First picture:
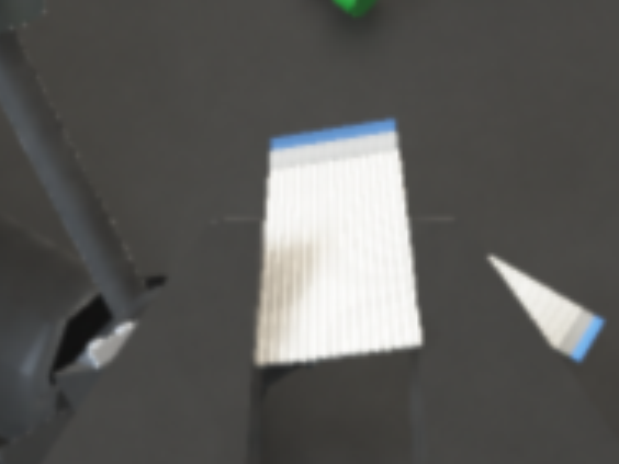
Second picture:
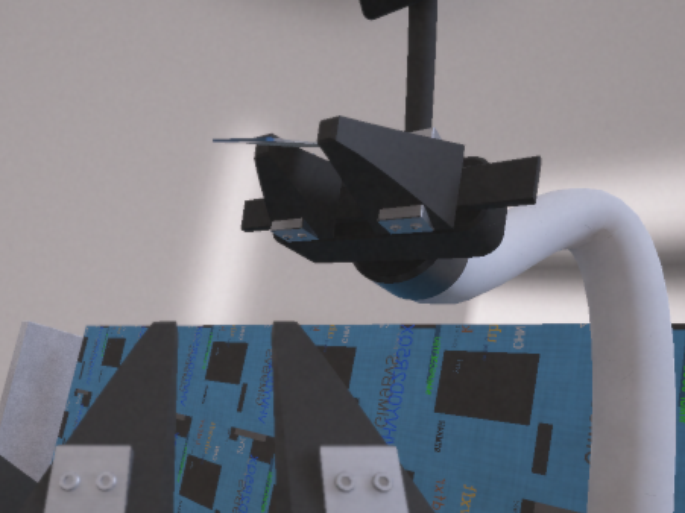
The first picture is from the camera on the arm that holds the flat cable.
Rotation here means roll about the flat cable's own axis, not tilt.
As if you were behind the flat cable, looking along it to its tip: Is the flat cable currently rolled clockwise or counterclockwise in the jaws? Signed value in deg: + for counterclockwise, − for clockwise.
+9
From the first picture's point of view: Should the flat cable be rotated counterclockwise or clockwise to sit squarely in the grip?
Clockwise
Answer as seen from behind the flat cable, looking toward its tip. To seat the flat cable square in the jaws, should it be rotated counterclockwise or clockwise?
Clockwise
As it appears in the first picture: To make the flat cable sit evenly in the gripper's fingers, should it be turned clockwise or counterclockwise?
Clockwise
